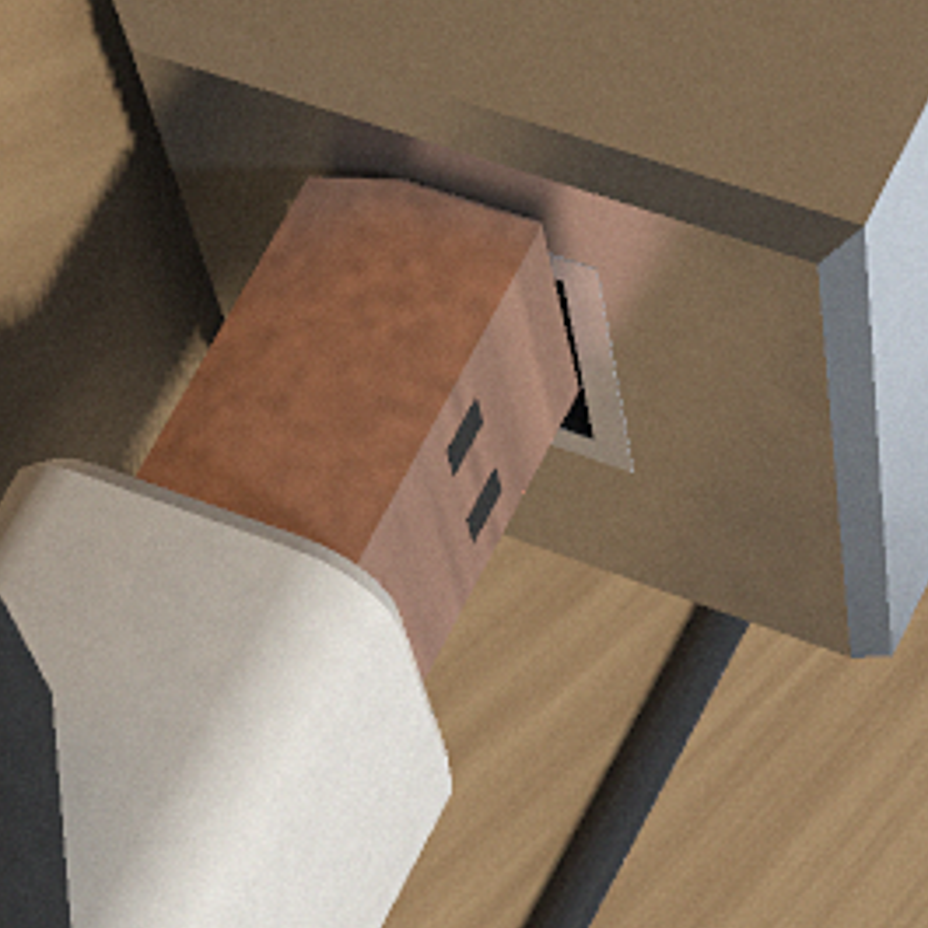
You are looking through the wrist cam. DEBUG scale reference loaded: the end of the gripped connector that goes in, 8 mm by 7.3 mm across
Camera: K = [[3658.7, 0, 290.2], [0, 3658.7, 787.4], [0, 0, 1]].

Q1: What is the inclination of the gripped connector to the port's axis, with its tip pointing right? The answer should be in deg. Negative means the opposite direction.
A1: 0
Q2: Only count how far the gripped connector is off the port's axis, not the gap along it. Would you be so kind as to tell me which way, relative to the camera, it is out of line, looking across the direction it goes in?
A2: Toward the camera
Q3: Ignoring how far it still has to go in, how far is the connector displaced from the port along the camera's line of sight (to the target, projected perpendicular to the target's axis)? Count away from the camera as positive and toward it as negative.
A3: -3 mm
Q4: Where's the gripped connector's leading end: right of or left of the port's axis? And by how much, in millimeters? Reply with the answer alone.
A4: left, 1 mm
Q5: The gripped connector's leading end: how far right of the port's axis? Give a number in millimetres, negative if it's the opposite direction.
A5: -1
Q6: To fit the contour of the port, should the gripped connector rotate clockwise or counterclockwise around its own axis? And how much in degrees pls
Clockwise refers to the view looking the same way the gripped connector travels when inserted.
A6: clockwise, 1°
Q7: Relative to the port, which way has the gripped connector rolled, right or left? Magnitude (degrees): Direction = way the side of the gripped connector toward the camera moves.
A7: left, 1°
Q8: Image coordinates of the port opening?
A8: (459, 322)
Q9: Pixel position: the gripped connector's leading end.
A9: (446, 265)
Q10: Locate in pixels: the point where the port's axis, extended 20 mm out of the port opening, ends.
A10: (132, 915)
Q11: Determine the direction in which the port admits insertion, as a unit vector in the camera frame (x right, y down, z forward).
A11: [0.45, -0.83, 0.32]
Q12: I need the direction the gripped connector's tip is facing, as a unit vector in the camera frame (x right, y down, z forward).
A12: [0.45, -0.83, 0.32]
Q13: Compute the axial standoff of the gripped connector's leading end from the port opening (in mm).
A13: 0 mm
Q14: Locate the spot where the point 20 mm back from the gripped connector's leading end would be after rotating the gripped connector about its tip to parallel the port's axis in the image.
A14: (108, 873)
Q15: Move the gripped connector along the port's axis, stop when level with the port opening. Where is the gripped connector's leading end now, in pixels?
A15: (448, 261)
